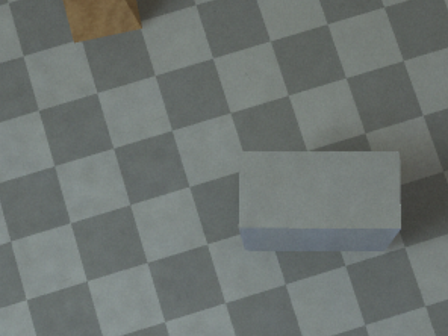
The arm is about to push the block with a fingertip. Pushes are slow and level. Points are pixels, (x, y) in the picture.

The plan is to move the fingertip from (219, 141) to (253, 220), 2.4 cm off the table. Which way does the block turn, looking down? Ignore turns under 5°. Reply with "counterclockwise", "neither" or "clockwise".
counterclockwise
